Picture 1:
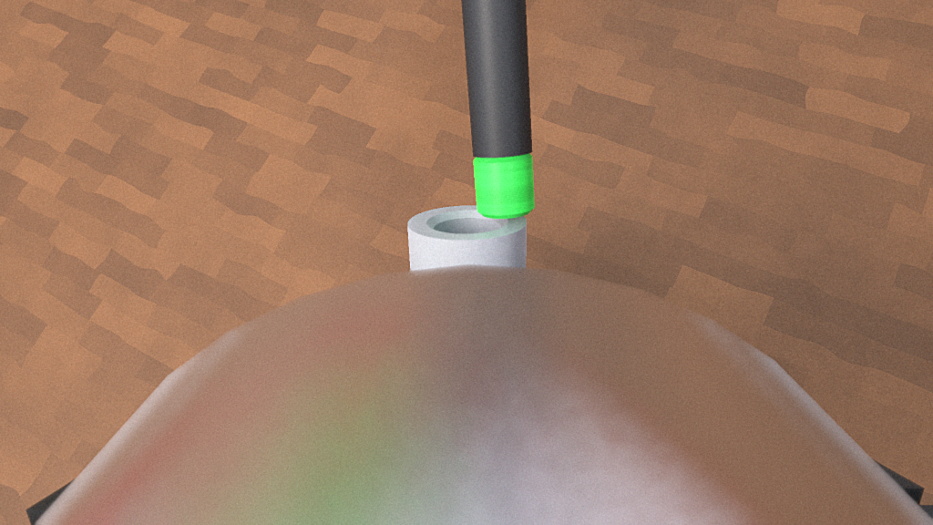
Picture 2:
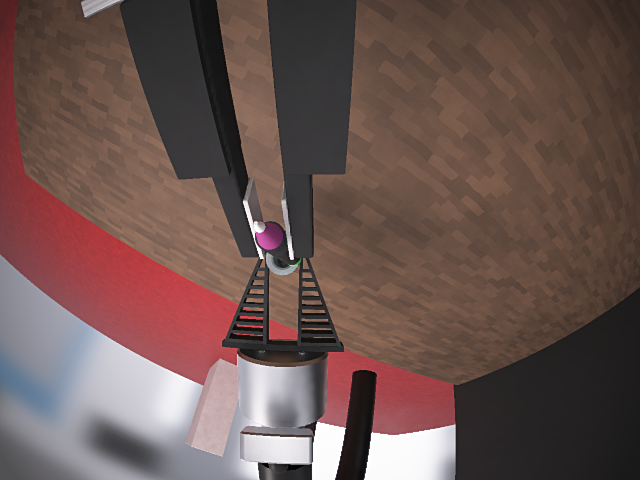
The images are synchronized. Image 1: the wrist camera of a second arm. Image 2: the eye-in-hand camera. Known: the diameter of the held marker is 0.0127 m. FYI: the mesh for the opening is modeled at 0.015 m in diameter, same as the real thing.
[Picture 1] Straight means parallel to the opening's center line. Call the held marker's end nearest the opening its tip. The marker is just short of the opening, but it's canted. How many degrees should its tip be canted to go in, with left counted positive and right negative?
+3°
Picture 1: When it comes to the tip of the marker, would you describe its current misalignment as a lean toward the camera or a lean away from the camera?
Toward
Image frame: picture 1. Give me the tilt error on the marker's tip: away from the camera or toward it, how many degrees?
Toward the camera, 3°
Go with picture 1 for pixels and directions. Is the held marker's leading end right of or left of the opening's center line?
Right
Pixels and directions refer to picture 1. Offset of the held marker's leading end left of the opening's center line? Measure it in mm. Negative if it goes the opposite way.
-8.6
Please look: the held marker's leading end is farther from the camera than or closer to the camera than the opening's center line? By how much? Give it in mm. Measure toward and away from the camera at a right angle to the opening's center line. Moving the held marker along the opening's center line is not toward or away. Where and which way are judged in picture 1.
0.9 mm farther
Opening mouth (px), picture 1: (467, 221)
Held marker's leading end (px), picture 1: (506, 212)
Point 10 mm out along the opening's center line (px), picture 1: (465, 176)
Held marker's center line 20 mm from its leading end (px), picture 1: (500, 119)
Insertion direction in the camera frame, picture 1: [0.02, 0.93, 0.36]
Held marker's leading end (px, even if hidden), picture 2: (293, 258)
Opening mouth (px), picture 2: (282, 258)
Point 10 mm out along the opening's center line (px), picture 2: (281, 258)
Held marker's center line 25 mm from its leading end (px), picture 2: (290, 254)
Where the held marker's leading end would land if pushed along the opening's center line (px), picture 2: (293, 258)
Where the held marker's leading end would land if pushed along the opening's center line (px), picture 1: (506, 219)
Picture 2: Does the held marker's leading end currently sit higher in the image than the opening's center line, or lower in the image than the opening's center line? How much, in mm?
0.4 mm higher
